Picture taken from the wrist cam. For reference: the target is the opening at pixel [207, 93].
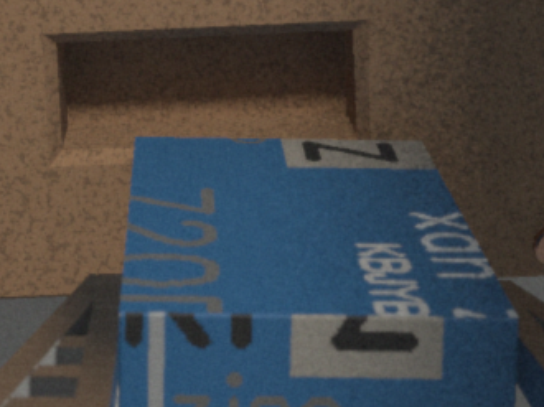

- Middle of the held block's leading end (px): (277, 184)
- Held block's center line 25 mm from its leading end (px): (289, 244)
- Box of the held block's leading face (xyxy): [134, 135, 421, 233]
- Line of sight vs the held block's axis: 19 degrees
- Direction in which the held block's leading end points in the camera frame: [0.00, -0.09, 1.00]
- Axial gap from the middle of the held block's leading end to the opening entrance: 4.2 mm
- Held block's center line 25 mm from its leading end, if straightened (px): (289, 245)
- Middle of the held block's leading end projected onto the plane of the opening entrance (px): (275, 175)
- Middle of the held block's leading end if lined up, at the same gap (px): (207, 101)
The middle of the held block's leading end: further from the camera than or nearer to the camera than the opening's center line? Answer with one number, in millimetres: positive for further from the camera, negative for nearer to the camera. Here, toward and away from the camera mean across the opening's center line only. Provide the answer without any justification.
14.8
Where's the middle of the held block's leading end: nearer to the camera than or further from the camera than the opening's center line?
Further
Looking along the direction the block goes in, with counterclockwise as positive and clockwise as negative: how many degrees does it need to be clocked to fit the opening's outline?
3°
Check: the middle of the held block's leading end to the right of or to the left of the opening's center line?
Right
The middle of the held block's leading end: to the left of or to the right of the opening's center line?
Right
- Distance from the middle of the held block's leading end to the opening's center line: 17.2 mm
